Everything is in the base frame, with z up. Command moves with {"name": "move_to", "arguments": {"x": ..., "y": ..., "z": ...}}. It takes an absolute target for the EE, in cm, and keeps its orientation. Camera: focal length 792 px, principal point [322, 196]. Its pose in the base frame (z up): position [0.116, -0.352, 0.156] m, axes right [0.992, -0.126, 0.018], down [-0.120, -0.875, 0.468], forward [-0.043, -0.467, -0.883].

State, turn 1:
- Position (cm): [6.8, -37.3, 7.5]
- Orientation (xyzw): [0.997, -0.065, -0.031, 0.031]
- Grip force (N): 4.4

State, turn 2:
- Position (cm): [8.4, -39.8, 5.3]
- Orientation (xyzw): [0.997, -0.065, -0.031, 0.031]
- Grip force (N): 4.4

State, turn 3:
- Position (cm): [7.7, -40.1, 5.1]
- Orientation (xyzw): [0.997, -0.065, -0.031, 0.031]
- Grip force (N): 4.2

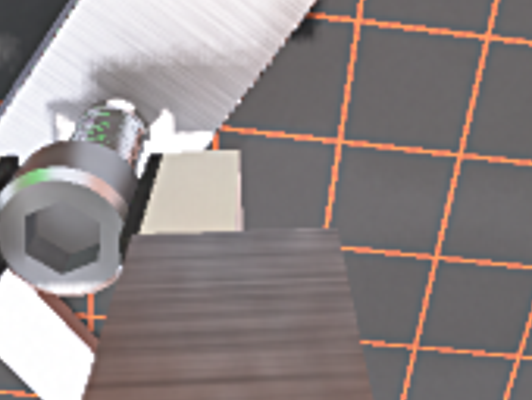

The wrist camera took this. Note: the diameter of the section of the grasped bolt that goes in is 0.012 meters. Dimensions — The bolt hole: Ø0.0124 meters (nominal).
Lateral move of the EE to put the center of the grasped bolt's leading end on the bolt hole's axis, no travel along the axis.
{"name": "move_to", "arguments": {"x": 7.7, "y": -40.1, "z": 5.1}}
